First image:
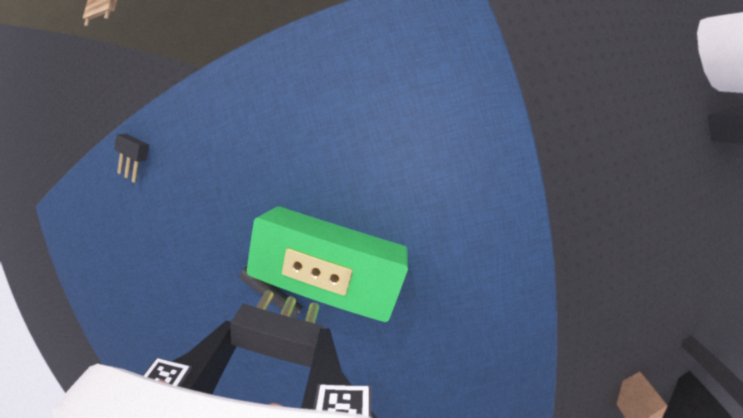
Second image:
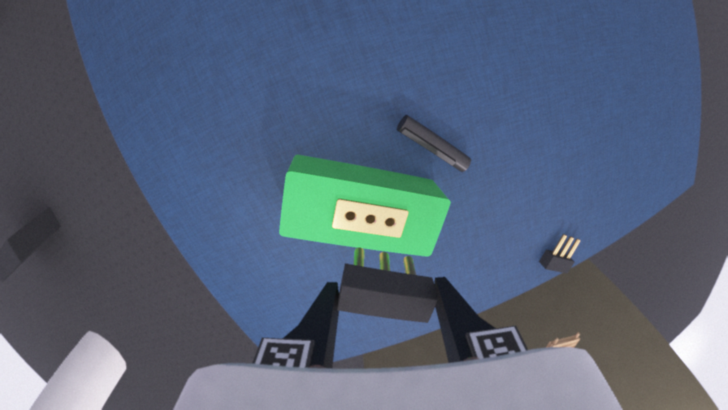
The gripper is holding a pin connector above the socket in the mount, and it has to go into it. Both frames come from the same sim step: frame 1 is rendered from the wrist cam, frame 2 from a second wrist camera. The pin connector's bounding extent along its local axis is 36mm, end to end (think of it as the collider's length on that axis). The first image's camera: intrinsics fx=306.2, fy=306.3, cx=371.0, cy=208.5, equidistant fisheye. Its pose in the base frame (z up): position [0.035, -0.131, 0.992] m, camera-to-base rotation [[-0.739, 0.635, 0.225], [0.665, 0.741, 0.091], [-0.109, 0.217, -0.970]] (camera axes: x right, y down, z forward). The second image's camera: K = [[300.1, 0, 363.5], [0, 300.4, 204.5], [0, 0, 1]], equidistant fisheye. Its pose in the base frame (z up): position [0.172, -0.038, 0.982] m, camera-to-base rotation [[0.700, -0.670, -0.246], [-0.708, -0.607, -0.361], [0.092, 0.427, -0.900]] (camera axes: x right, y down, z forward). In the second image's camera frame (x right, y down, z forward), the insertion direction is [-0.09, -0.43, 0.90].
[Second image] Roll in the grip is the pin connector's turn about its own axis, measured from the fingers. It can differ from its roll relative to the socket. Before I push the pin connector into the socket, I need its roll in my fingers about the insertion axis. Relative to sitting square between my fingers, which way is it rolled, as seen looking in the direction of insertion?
Clockwise
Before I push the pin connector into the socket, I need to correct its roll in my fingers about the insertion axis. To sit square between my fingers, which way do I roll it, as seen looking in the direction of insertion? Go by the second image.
Counterclockwise
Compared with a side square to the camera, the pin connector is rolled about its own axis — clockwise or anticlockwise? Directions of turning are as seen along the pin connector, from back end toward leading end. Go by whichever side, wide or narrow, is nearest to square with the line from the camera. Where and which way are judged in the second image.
clockwise
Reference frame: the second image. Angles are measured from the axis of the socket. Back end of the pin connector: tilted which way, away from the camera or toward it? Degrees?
Toward the camera, 4°
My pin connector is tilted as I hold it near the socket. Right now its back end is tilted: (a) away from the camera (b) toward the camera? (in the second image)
b
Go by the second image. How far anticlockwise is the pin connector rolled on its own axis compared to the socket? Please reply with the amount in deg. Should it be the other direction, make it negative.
1
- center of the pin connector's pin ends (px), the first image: (291, 300)
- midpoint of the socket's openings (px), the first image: (315, 272)
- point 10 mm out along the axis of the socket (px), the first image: (310, 279)
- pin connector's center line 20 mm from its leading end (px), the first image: (281, 323)
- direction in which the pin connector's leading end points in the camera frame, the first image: [0.00, -0.27, 0.96]
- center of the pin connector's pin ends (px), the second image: (384, 255)
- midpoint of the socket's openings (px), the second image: (370, 219)
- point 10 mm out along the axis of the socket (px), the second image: (372, 228)
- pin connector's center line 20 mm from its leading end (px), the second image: (385, 281)
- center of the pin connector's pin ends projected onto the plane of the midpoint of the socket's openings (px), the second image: (374, 220)
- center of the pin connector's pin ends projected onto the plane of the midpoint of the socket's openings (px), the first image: (311, 271)
